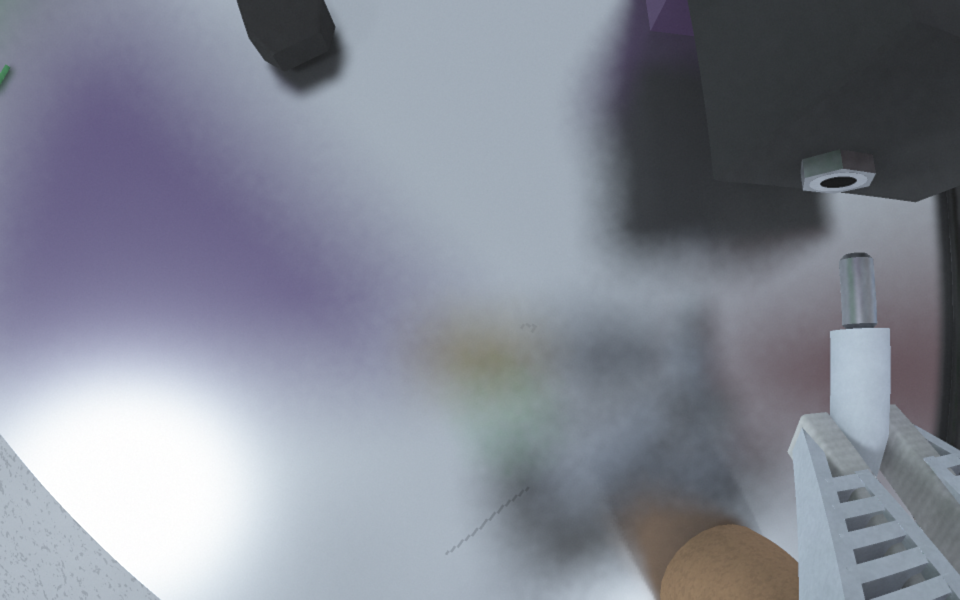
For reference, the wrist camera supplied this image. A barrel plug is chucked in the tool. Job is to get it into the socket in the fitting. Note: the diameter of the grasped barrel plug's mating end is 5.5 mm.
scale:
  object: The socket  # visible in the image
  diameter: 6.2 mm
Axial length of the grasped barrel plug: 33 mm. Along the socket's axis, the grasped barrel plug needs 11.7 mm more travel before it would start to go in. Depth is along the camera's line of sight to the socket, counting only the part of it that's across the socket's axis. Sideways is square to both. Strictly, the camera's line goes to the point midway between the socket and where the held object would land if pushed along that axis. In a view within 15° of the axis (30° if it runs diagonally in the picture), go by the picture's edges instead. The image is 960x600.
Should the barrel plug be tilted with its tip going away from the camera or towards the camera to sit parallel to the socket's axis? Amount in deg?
Towards, 1 deg
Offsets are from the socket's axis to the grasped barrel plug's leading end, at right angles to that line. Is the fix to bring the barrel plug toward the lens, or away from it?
Away from the lens, 1.5 mm.
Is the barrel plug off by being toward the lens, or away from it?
Toward the lens, 1.5 mm.
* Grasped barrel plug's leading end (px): [855, 255]
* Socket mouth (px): [838, 182]
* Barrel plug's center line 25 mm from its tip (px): [859, 427]
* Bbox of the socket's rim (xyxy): [819, 176, 856, 187]
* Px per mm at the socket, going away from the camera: 1.8
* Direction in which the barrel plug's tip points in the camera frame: [0.02, -0.99, 0.12]
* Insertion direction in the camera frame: [0.01, -1.00, 0.10]
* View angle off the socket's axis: 74 deg
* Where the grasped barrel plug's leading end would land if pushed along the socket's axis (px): [846, 178]
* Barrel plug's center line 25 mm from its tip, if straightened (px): [859, 426]
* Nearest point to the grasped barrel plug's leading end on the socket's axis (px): [846, 257]
